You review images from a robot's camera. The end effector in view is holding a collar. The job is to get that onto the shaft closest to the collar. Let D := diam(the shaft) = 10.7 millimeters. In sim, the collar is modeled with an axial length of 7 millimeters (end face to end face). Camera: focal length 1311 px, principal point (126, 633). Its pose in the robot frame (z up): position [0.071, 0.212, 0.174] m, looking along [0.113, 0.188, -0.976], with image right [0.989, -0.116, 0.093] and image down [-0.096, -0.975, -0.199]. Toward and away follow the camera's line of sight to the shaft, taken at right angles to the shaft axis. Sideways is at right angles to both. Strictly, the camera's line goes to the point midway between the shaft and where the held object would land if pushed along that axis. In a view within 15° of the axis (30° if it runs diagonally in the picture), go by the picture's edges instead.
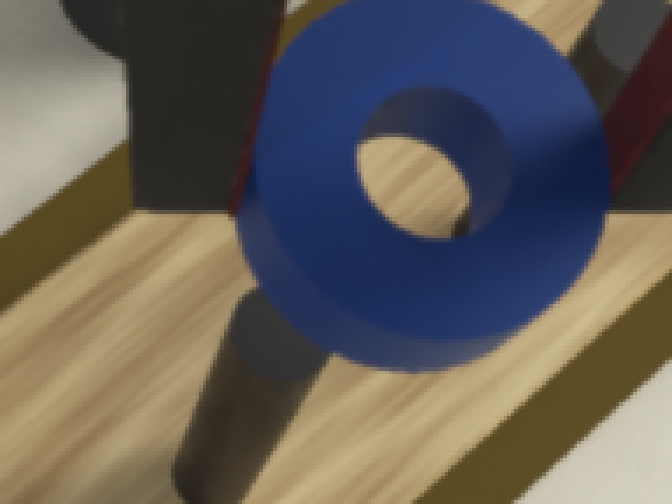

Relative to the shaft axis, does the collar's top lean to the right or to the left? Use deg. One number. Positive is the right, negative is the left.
+4

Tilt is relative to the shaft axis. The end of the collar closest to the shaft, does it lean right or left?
It leans left.

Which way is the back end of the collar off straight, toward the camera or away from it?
Toward the camera, by 3°.

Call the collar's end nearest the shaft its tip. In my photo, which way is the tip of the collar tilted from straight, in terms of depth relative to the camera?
Away from the camera

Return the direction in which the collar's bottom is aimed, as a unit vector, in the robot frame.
[-0.03, 0.09, -1.00]

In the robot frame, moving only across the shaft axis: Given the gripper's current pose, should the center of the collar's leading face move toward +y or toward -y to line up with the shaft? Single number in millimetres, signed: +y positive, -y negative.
+3.8

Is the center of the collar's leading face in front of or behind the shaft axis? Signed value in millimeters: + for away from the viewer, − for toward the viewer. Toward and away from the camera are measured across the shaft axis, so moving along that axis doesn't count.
-2.0

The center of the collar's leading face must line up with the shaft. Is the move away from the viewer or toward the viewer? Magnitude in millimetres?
Away, 2.0 mm

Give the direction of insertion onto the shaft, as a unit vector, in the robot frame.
[0.00, 0.00, -1.00]

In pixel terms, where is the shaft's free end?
(283, 331)

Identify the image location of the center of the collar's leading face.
(400, 207)

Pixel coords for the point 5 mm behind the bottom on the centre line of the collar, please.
(423, 177)

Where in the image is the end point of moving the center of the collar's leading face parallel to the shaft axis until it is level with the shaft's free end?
(309, 365)

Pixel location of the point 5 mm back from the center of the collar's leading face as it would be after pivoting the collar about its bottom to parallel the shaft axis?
(420, 171)

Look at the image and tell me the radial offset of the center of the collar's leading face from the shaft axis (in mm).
4.3 mm
